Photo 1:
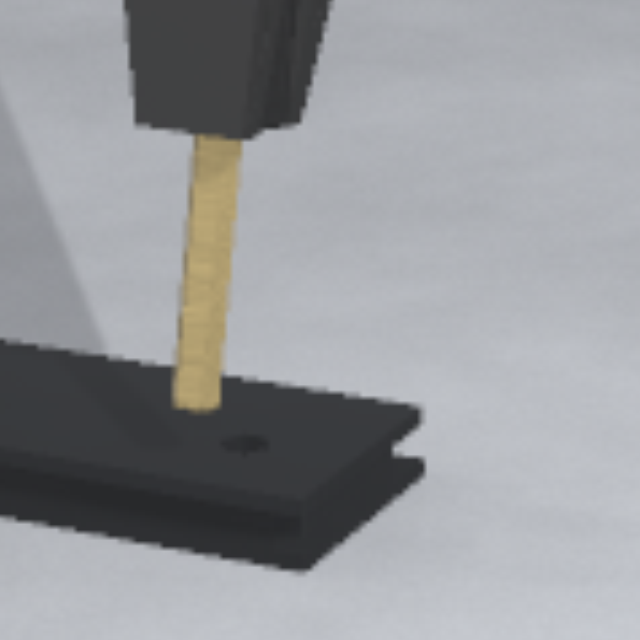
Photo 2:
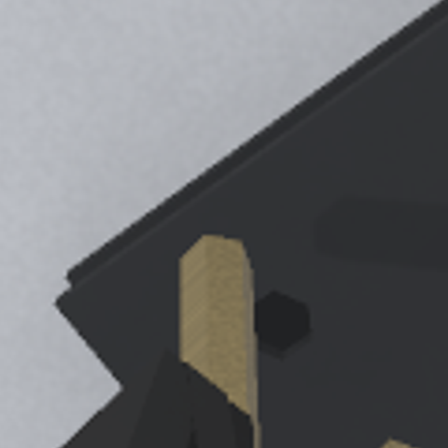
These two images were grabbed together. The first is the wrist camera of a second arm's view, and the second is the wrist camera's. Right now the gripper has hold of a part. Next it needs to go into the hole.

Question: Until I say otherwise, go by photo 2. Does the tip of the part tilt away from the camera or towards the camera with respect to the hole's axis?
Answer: Towards
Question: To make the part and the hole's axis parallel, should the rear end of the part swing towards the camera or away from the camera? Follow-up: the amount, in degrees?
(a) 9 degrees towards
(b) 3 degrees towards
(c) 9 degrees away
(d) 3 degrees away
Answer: a
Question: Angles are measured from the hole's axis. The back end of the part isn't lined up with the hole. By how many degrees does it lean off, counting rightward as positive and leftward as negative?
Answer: +6°
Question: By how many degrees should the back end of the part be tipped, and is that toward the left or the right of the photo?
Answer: 6°, toward the left.
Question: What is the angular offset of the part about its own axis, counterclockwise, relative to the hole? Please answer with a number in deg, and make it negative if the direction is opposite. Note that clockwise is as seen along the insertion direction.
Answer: 10
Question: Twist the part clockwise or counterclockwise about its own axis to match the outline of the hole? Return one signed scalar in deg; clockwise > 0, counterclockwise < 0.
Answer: 10
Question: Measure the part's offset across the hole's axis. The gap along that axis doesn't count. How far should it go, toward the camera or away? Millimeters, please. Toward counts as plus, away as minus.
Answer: -6.0 mm
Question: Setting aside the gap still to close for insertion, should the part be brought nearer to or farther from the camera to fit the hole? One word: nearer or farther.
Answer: farther
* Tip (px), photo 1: (194, 406)
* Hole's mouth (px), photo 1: (244, 443)
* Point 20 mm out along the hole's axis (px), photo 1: (236, 252)
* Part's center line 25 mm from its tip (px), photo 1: (216, 149)
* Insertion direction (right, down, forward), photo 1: [0.01, 0.90, 0.44]
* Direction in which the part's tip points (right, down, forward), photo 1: [-0.11, 0.95, 0.29]
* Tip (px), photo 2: (216, 263)
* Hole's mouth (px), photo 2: (278, 325)
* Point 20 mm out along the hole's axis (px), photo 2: (263, 433)
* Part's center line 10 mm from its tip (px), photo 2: (218, 338)
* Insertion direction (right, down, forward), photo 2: [0.04, -0.43, 0.90]
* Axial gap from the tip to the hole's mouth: 6.6 mm
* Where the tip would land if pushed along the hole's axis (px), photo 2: (223, 233)
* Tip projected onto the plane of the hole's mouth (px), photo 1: (198, 469)
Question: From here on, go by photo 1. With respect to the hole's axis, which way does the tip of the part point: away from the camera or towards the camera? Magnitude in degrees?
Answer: Towards, 8 degrees
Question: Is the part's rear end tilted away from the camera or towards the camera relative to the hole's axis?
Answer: Away
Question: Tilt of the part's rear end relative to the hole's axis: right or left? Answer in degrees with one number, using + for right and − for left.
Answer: 8
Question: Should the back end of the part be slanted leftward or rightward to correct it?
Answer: It should be slanted leftward.
